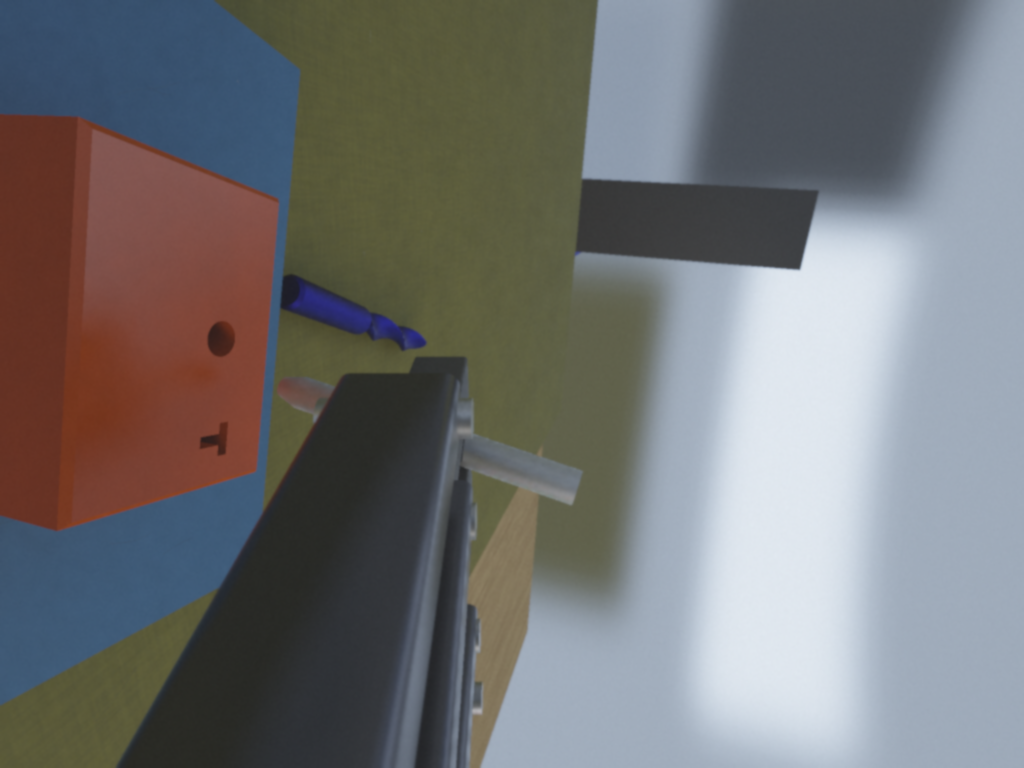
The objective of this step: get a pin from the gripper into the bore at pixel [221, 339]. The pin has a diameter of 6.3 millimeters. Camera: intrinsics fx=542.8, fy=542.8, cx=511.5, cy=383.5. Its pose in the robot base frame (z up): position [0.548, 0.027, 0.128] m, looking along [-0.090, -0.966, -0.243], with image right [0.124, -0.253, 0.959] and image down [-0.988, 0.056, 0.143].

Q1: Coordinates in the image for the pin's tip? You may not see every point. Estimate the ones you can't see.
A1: [283, 386]
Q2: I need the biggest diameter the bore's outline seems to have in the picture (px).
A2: 36
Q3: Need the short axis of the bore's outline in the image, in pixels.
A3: 28
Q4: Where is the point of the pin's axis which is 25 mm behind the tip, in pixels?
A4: [400, 427]
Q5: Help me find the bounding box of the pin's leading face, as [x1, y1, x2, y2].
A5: [277, 376, 289, 395]
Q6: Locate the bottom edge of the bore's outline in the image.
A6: [218, 356]
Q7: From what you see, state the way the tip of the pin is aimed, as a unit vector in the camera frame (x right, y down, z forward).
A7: [-0.94, -0.30, 0.15]
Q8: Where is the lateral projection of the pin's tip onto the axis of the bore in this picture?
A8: [262, 345]
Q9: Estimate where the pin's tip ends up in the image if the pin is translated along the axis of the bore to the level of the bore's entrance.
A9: [245, 379]
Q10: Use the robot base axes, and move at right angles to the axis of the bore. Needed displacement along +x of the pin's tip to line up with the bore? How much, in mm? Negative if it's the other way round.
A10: 8
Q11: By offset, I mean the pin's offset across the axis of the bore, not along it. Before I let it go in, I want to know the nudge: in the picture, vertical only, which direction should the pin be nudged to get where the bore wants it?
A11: Up
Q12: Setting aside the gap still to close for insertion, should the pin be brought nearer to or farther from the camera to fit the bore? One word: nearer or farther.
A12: nearer
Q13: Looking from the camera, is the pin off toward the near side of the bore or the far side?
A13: Far side
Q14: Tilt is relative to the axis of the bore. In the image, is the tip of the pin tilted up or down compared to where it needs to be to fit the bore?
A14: up
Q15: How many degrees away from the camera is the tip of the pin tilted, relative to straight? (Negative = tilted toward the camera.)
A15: -6°
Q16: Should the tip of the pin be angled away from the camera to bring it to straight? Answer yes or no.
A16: yes
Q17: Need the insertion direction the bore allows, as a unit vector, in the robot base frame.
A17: [0.00, 0.00, -1.00]
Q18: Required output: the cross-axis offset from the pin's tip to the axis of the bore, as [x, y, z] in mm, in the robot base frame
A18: [8.0, 6.8, 0.0]
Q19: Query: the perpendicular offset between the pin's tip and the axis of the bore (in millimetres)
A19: 11
